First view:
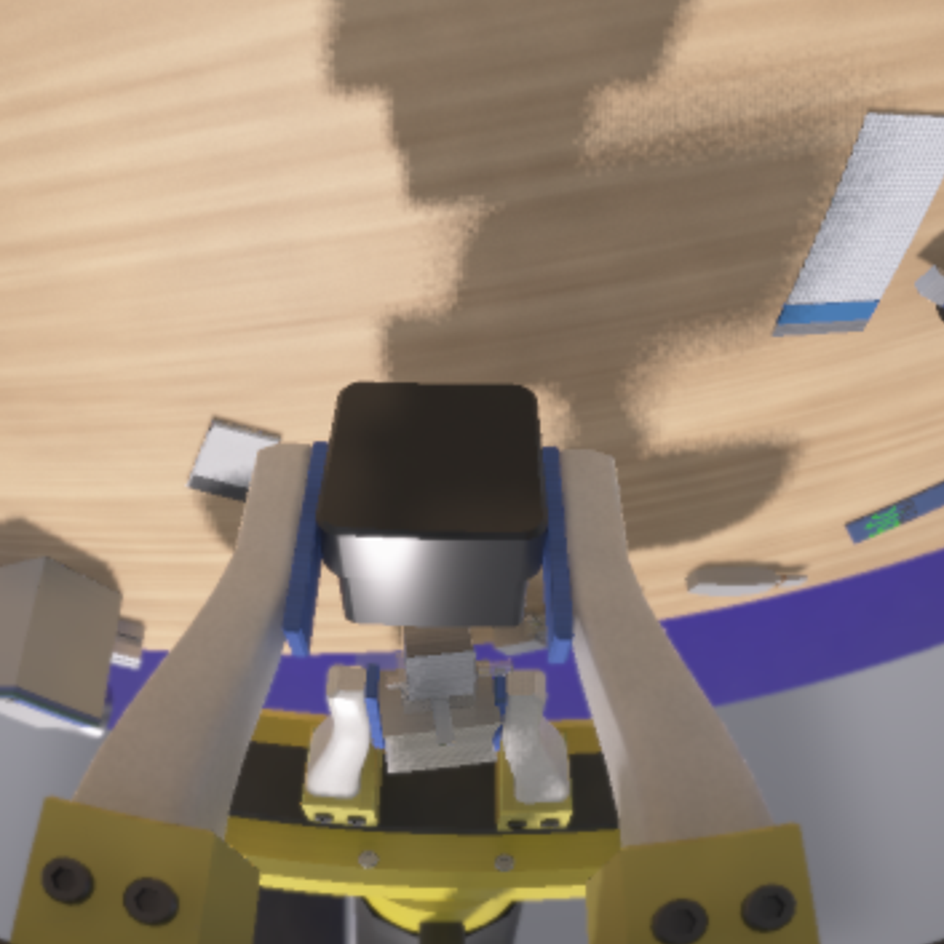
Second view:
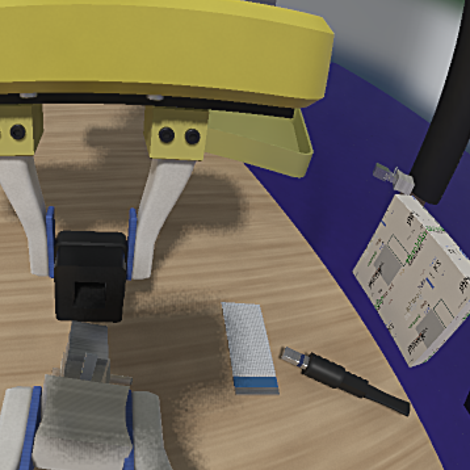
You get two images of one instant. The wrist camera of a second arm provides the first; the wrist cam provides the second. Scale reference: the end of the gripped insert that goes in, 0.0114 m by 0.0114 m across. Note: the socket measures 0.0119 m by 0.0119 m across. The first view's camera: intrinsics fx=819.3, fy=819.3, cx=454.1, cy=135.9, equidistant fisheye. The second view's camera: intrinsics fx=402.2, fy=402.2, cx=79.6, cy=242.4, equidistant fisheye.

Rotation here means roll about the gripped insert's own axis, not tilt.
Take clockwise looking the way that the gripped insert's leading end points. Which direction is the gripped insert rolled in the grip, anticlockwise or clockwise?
clockwise
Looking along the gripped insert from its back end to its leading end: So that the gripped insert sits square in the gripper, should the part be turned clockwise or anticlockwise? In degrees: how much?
anticlockwise, 9 degrees
